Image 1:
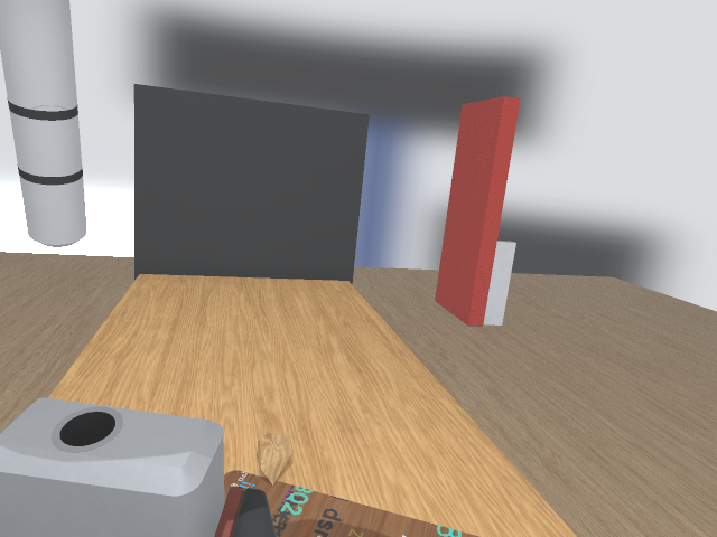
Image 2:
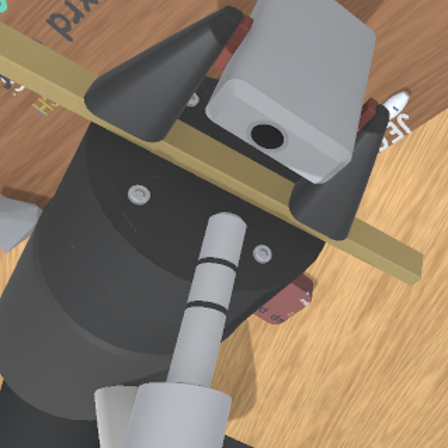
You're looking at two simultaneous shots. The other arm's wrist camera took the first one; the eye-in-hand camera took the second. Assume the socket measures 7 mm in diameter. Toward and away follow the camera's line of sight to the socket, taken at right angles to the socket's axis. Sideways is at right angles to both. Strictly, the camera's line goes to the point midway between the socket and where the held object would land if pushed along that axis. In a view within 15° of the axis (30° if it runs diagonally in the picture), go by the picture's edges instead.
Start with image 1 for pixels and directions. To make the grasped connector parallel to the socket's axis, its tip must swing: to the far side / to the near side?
near side
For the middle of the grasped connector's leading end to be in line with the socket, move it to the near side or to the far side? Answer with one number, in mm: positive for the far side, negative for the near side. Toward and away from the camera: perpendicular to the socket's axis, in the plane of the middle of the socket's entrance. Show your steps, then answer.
Image 1: tip at [59, 237], socket at [88, 428]
Image 2: tip at [228, 218], socket at [267, 136]
Let g be the gap along the axis, d the offset away from image 1's camera, and s the offset to the right in image 1
s ≈ 0.2 mm
In image 1 it looks 24.2 mm out along the axis: 0.77 g + 0.64 d = 24.2
In image 2 it looks 15.7 mm out along the axis: 0.7 g - 0.67 d - 0.23 s = 15.7
Solving: g = 27.3 mm, d = 5.0 mm
Answer: -5.0
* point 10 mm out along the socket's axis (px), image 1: [79, 371]
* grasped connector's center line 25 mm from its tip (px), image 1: [35, 26]
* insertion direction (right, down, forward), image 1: [-0.11, 0.91, 0.40]
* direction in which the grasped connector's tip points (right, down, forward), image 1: [-0.23, 0.82, 0.53]
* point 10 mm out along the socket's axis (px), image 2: [255, 169]
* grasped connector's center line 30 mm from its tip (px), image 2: [186, 394]
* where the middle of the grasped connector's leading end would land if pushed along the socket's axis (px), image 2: [266, 118]
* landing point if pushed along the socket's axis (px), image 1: [86, 406]
